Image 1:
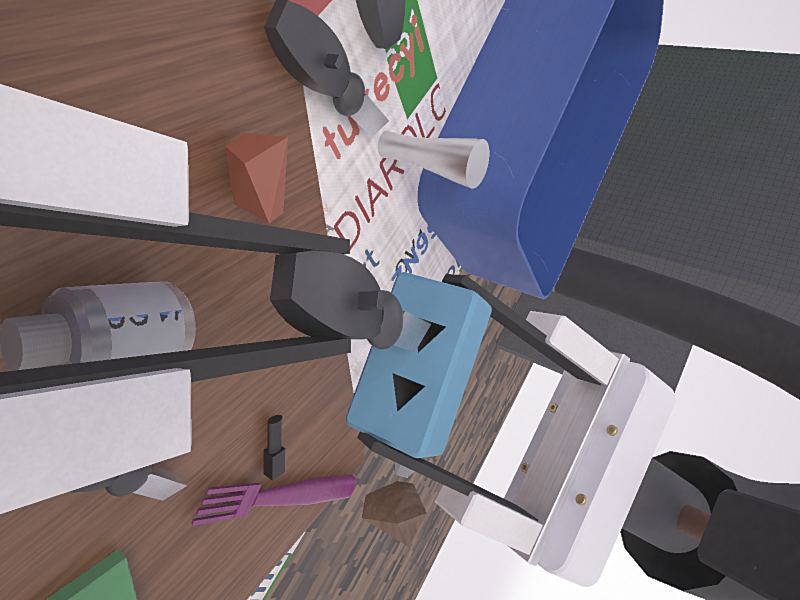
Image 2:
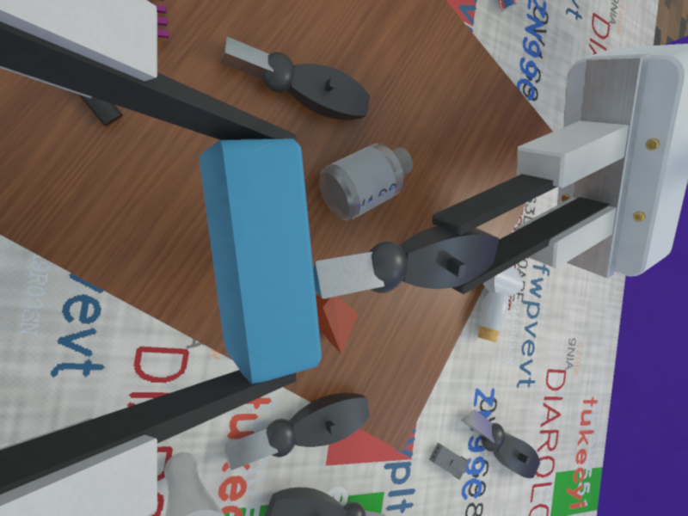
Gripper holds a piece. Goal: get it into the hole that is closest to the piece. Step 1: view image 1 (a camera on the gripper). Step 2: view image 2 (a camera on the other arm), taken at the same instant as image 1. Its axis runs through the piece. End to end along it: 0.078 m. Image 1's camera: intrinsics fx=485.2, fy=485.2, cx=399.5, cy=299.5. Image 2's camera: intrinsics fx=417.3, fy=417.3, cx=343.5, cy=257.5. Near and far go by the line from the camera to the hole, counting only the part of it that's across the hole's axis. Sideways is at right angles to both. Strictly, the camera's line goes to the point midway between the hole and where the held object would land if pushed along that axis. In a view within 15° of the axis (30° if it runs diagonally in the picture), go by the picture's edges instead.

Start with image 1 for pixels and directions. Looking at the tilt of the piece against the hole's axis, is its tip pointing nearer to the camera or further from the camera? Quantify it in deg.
0°

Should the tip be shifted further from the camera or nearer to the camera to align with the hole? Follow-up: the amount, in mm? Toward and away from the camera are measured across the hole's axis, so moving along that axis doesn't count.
0.5 mm nearer

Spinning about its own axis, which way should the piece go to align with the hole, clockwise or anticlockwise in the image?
It should go clockwise.

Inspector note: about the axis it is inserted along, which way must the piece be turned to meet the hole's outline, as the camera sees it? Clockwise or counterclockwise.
clockwise

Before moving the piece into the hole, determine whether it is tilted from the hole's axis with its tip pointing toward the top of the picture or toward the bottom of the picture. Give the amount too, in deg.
0°

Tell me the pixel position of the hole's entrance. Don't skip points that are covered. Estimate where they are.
(425, 331)

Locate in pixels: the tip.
(416, 333)

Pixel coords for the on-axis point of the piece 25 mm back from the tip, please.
(385, 320)

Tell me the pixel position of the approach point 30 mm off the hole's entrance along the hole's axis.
(391, 315)

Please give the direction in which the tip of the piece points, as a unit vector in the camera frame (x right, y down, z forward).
[0.43, 0.23, 0.87]

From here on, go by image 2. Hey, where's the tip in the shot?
(314, 280)

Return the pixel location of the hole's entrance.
(298, 291)

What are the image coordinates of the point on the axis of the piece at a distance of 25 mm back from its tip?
(380, 268)

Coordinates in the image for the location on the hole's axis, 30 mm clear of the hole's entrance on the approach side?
(378, 275)

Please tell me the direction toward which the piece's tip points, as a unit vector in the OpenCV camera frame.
[-0.88, 0.15, -0.44]

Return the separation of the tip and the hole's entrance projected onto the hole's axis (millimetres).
6.1

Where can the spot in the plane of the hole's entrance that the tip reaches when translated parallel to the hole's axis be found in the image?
(297, 283)

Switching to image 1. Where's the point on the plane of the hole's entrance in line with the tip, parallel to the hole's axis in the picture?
(422, 336)
